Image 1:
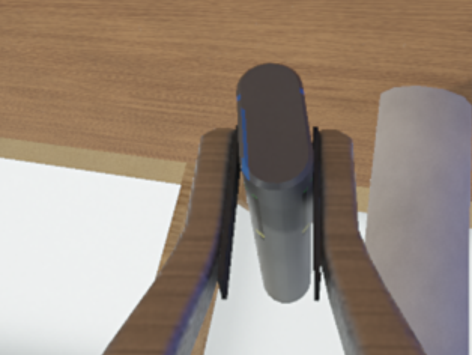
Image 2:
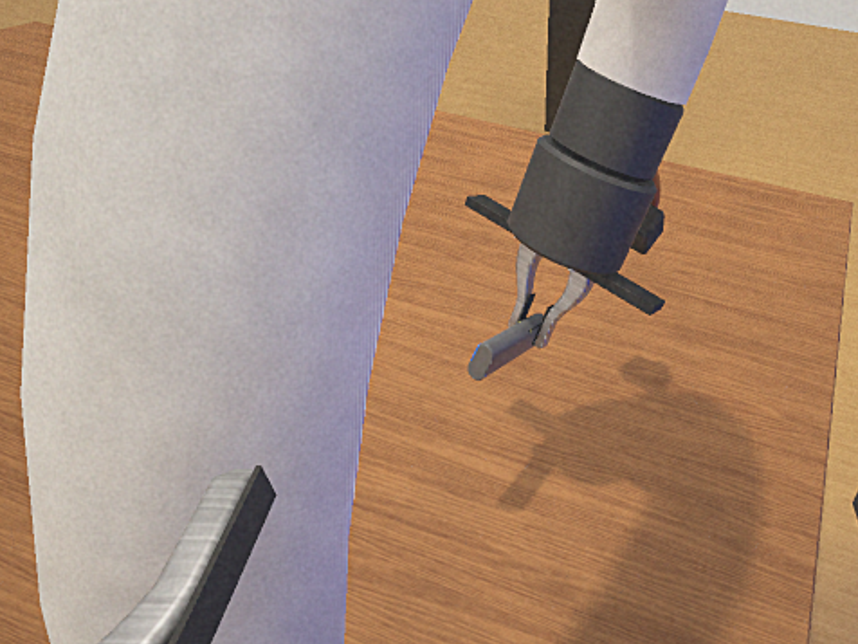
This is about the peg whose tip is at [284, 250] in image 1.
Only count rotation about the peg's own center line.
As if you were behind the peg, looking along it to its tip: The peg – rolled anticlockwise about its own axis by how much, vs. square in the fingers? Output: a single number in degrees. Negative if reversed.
8

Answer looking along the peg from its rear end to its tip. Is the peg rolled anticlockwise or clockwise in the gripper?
Anticlockwise

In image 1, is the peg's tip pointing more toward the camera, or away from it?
Away
